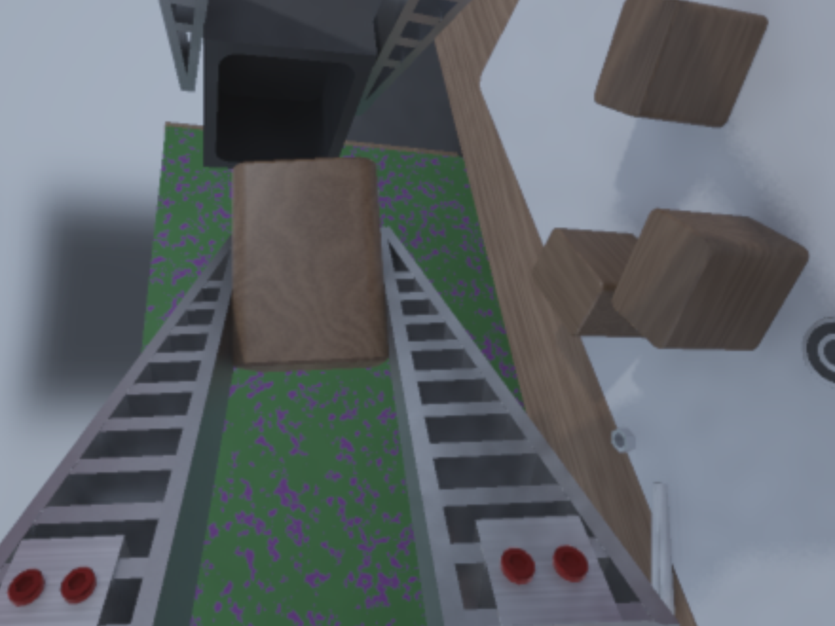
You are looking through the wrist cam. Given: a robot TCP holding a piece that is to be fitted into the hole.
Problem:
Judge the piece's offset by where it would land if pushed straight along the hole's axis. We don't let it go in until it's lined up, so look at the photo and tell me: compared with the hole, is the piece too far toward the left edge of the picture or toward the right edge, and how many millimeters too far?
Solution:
Toward the right edge, 9.2 mm
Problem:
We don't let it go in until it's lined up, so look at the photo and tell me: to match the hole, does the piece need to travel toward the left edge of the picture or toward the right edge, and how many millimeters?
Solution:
Toward the left edge, 9.2 mm
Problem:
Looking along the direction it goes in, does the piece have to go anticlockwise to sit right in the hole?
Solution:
No
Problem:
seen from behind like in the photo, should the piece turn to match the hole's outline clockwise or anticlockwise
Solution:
clockwise
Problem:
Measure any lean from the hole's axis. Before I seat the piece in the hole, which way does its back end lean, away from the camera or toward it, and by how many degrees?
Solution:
Away from the camera, by 11 degrees.
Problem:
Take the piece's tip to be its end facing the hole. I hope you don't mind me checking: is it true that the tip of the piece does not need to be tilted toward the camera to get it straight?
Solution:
Yes
